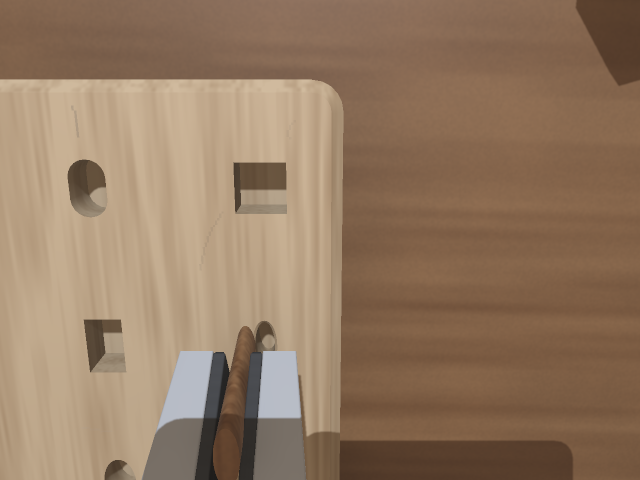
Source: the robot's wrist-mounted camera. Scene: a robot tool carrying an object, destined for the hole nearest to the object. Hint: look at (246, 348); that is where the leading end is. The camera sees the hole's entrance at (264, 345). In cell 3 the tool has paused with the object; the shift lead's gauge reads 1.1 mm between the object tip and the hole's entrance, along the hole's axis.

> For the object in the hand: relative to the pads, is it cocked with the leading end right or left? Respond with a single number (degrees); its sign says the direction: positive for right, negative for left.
-3
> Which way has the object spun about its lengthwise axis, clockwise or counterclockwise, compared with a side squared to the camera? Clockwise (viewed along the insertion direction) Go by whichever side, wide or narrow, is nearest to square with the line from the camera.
counterclockwise
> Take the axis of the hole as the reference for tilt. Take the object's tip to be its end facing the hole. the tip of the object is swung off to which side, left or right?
left
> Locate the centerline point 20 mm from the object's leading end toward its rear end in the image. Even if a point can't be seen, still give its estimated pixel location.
(234, 411)
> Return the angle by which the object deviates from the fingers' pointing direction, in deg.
32
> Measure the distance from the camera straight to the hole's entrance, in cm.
10.2 cm
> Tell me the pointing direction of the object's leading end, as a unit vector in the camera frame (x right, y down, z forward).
[-0.05, -0.27, 0.96]
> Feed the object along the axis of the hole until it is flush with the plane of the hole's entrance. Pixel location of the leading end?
(246, 345)
